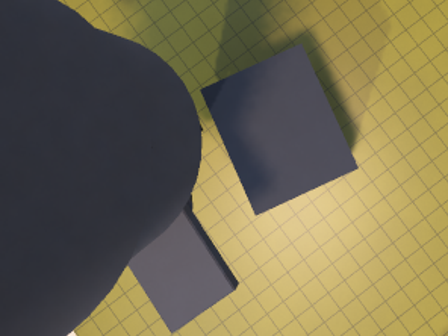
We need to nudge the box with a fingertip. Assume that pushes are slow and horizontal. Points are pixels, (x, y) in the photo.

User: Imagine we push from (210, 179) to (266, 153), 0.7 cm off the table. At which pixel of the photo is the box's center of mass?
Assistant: (283, 126)

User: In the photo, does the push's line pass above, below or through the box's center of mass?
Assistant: Below it

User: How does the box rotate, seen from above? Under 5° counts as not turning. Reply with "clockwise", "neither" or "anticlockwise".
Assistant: anticlockwise
